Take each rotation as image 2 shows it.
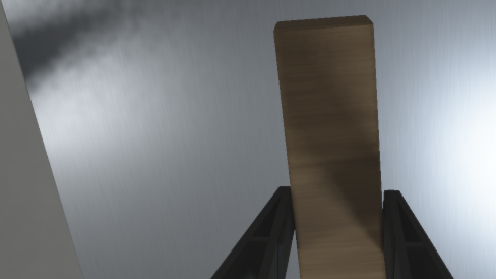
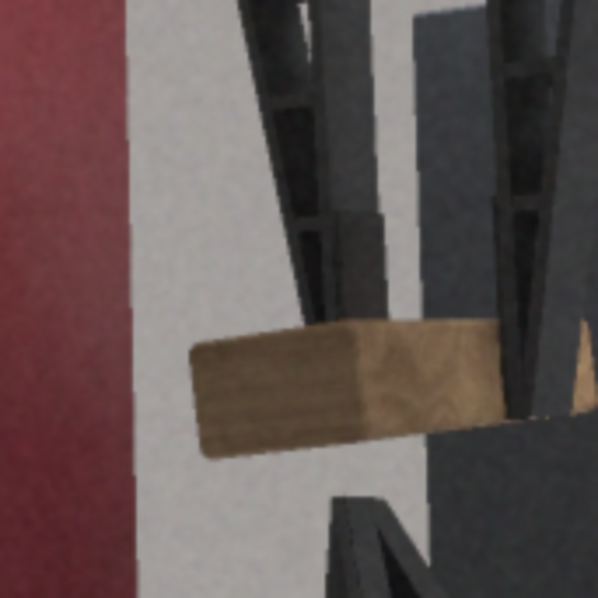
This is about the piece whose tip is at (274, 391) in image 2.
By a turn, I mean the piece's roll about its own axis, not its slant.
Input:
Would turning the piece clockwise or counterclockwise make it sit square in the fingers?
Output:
clockwise
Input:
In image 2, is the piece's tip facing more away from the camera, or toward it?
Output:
toward
